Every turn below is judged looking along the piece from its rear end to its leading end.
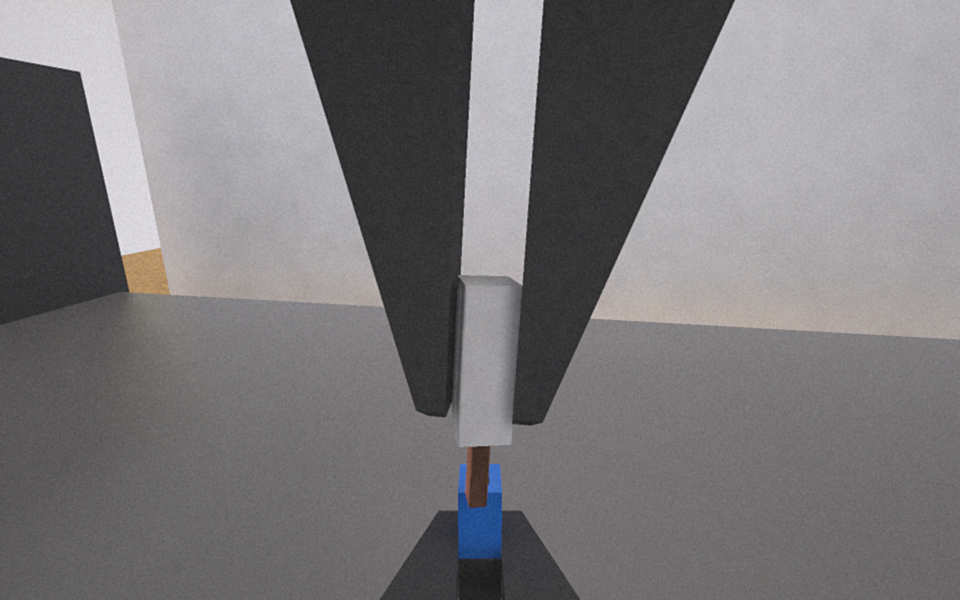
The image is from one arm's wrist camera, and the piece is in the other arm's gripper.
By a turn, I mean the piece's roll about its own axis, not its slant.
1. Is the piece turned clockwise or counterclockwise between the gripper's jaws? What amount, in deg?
counterclockwise, 16°
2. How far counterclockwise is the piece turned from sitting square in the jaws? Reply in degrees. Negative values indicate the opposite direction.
16
